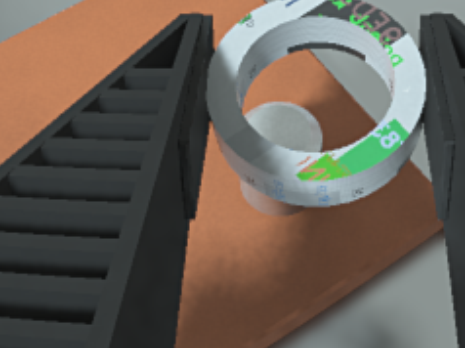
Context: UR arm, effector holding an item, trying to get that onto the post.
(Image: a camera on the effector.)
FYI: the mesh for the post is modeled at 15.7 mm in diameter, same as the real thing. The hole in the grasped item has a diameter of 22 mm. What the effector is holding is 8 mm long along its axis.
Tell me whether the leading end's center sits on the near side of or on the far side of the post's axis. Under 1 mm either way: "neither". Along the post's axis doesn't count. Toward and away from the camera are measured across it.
near side
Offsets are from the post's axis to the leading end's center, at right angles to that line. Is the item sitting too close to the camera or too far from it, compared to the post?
Too close
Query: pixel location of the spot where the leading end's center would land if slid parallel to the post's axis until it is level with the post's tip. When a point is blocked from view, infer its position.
[317, 205]
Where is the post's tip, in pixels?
[277, 132]
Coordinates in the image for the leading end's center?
[317, 111]
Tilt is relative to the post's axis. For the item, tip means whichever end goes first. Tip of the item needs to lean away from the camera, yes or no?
No
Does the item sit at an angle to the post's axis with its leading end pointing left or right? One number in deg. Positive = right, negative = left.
3
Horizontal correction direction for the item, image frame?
left
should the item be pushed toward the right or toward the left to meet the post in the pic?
toward the left
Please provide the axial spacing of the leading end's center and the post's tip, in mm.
29.9 mm
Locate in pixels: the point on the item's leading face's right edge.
[422, 105]
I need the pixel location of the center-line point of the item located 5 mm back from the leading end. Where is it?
[316, 94]
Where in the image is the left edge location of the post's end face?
[245, 133]
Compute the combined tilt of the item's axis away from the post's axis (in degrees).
4 degrees
